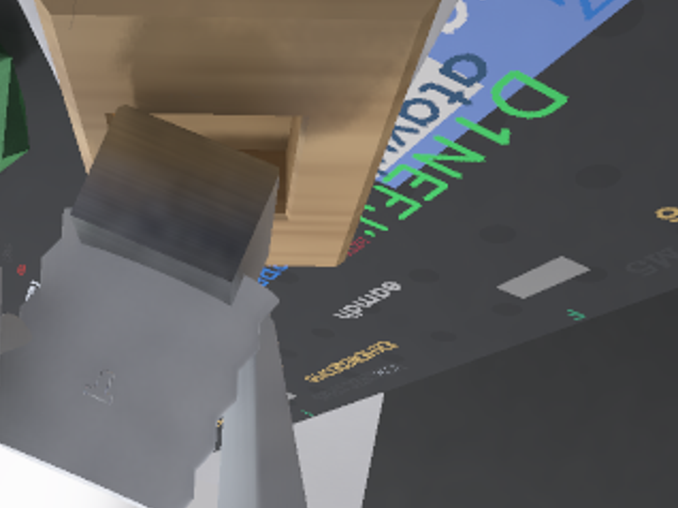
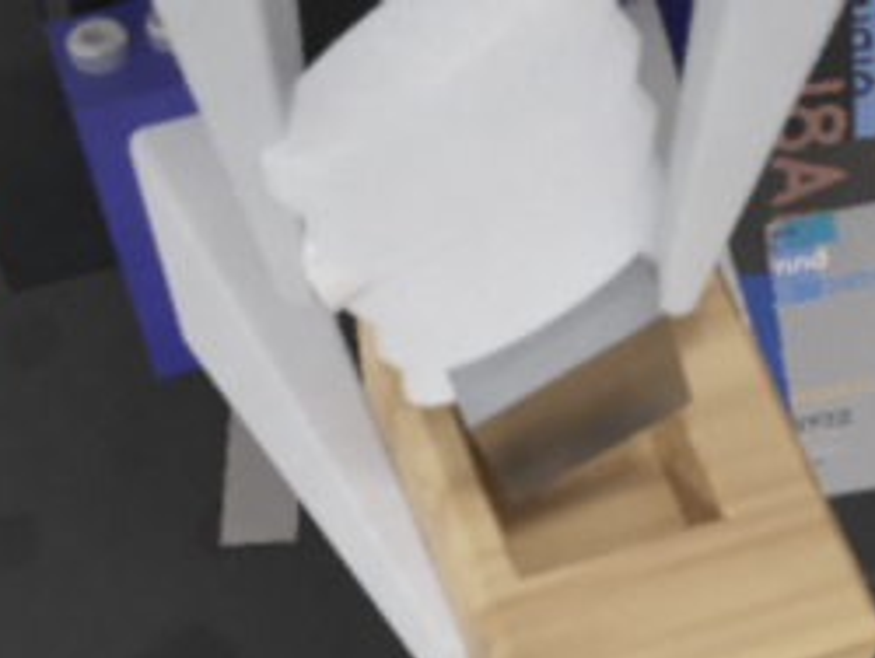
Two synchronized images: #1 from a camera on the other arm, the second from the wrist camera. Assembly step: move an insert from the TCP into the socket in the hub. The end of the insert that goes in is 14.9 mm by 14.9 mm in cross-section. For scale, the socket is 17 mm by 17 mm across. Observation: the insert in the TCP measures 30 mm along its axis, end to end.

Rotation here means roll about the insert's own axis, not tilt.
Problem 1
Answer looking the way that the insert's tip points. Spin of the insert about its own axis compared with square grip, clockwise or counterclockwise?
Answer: Counterclockwise
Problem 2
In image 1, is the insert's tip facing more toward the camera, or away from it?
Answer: Away
